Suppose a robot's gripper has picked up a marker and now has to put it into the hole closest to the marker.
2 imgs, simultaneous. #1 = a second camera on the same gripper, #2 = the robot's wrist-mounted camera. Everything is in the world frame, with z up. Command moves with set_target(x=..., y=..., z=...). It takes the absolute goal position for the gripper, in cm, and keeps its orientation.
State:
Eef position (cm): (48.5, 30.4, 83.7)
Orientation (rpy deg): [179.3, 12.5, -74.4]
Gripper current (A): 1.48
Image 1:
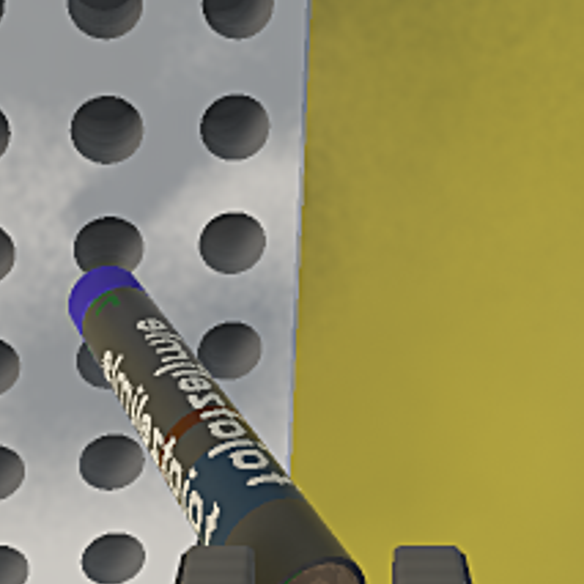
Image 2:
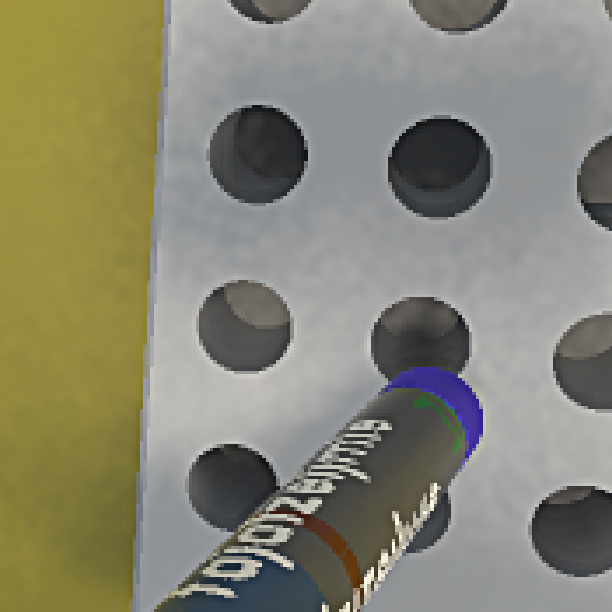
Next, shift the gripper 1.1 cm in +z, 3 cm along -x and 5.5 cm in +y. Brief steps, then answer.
Now at (48.5, 30.4, 83.7)
Move by (-3.0, 5.5, 1.1)
x: 48.5 - 3.0 = 45.5
y: 30.4 + 5.5 = 35.9
z: 83.7 + 1.1 = 84.8
Answer: set_target(x=45.5, y=35.9, z=84.8)
